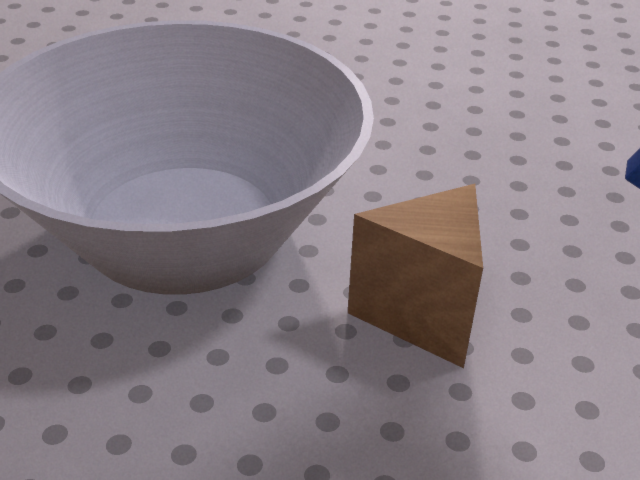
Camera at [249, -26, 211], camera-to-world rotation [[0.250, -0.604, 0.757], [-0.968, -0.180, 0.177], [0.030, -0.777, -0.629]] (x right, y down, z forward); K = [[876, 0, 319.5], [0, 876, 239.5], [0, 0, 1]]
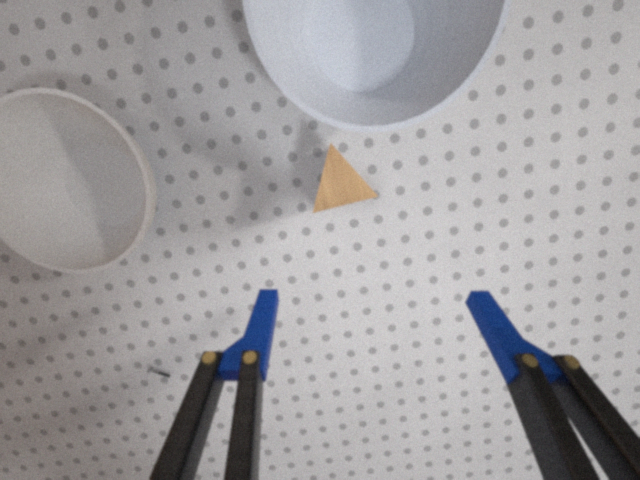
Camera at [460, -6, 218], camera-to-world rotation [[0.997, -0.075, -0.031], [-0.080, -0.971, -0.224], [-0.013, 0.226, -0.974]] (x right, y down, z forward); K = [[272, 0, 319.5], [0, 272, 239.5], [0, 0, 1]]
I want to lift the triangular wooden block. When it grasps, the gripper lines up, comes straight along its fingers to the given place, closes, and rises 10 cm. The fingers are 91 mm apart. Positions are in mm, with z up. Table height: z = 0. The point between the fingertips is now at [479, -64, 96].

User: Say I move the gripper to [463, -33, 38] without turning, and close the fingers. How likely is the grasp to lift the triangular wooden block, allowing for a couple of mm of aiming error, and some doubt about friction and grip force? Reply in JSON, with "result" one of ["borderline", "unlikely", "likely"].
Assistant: {"result": "borderline"}

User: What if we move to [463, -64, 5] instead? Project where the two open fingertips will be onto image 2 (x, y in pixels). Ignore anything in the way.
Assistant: [276, 249] and [389, 250]
